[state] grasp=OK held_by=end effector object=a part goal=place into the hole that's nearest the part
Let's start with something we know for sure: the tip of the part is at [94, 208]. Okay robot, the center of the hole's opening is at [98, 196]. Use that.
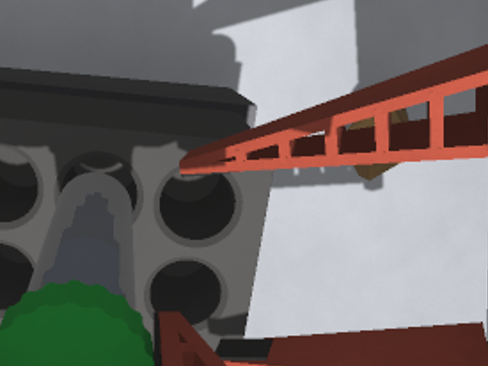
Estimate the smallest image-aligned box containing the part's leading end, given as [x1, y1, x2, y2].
[61, 175, 128, 239]

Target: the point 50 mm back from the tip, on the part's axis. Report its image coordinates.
[86, 264]

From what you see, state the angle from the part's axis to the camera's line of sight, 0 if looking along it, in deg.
16°

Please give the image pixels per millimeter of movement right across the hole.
3.2

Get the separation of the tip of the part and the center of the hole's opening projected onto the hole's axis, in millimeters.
6 mm

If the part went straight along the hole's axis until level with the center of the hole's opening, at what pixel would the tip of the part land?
[96, 202]

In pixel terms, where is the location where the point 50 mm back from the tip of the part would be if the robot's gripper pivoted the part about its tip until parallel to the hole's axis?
[81, 267]

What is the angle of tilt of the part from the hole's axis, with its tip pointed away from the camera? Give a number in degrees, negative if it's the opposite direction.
1

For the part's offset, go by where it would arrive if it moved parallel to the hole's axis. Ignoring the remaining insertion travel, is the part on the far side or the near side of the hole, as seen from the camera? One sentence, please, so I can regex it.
It is on the far side.

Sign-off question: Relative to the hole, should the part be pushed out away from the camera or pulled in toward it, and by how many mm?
In toward the camera, 2 mm
